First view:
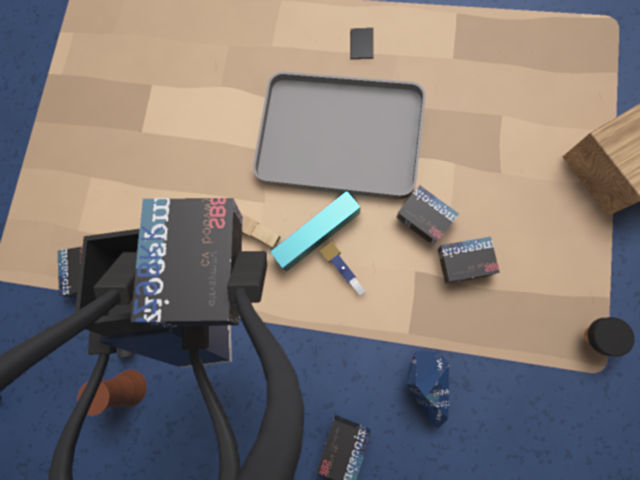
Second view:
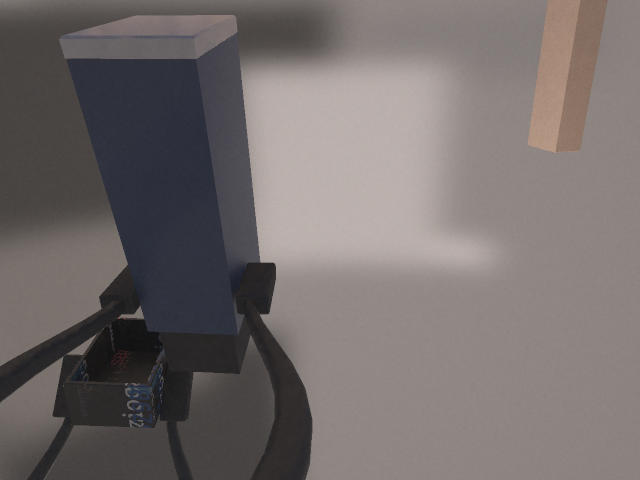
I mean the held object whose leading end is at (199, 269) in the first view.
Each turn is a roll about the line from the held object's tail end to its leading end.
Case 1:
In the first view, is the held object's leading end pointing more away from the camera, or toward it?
Away
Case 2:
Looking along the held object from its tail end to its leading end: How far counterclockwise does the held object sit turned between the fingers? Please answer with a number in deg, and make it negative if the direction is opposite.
0
